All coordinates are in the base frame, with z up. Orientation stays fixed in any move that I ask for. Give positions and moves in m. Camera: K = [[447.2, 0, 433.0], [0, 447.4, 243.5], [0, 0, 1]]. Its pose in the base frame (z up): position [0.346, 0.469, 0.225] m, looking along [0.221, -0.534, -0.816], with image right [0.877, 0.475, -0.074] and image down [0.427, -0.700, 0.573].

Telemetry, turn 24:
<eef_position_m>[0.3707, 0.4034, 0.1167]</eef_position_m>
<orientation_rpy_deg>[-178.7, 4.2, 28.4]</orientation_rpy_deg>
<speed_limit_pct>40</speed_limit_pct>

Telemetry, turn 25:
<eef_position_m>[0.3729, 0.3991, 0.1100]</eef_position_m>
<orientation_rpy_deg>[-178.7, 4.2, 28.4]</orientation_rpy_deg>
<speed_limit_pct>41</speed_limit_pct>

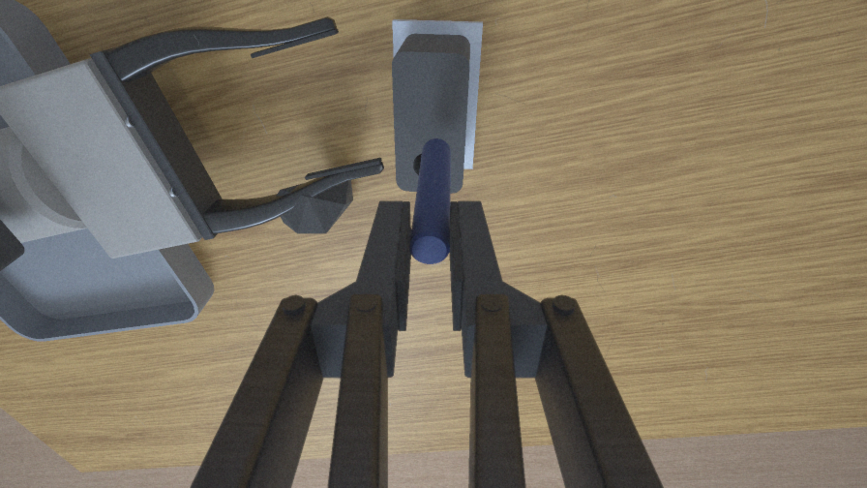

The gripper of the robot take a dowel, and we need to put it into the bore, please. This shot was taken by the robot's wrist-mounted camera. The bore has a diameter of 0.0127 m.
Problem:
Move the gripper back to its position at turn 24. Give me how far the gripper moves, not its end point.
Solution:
[-0.0022, 0.0043, 0.0067]
